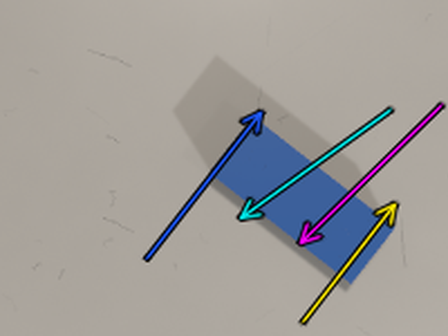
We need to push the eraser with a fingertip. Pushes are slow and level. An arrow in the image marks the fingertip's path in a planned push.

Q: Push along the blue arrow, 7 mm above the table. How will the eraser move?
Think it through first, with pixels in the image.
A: The push goes from [146, 258] to [260, 112].
In the image, it goes mostly up.
The center of mass is at [300, 198].
The push's line passes left of the center of mass.
Pushing up, left of the center of mass, turns it clockwise.
Answer: It slides, and turns clockwise by about 50° (seen from above).
